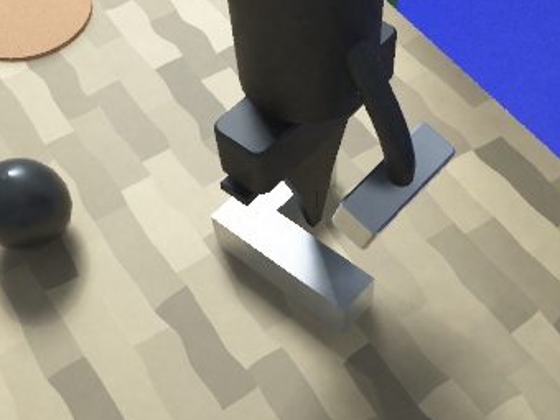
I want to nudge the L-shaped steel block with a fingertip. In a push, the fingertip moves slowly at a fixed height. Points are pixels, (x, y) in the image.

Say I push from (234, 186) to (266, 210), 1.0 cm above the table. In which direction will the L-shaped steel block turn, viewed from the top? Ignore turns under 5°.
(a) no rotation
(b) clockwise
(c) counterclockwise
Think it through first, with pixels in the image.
In the image, it goes mostly right.
The center of mass is at (291, 231).
The push's line passes through the center of mass.
Pushing right, through the center of mass, slides it with almost no turn.
Answer: a
